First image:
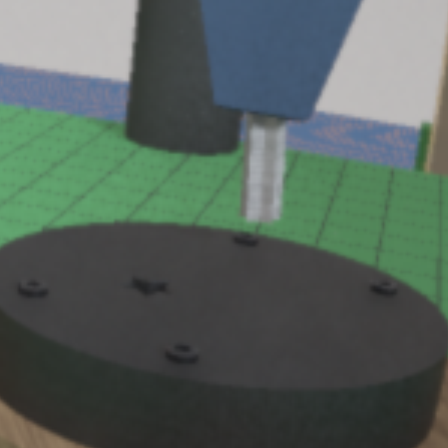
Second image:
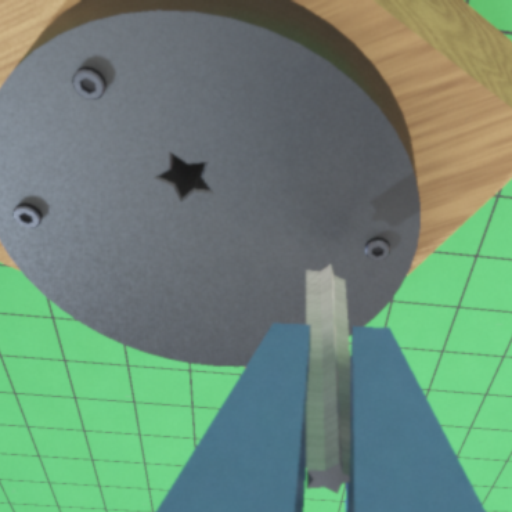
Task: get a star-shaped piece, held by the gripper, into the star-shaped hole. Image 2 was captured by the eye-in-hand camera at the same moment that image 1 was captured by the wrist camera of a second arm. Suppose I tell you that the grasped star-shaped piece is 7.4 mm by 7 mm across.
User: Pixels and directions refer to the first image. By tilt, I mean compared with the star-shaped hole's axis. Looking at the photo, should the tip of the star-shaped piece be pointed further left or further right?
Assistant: It should be pointed further left.
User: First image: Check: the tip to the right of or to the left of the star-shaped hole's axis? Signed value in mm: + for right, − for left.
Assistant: 17
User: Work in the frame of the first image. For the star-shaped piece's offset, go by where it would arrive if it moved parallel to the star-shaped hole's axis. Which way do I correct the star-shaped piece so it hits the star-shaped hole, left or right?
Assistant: left
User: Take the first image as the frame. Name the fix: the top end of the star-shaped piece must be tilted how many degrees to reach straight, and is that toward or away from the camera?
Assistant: 2.5 degrees toward the camera
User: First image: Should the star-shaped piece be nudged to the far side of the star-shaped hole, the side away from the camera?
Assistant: No
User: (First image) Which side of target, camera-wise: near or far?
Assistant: Far.
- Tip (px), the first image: (259, 218)
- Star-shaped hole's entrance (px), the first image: (148, 285)
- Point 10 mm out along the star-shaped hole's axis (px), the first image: (155, 227)
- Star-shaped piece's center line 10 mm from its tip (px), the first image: (263, 163)
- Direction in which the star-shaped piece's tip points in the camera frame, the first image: [-0.01, 0.96, 0.28]
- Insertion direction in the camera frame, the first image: [-0.07, 0.94, 0.33]
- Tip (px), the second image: (323, 280)
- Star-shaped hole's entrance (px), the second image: (185, 177)
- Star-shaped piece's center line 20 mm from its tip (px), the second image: (326, 358)
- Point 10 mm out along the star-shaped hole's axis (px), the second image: (175, 213)
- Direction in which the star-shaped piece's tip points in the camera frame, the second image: [-0.04, -0.67, 0.74]
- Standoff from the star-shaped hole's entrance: 8 mm
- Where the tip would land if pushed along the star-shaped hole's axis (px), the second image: (324, 253)
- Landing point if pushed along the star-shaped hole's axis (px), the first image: (253, 258)
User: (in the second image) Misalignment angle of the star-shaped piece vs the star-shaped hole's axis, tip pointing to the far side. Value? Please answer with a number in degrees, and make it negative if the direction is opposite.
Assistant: 4.3
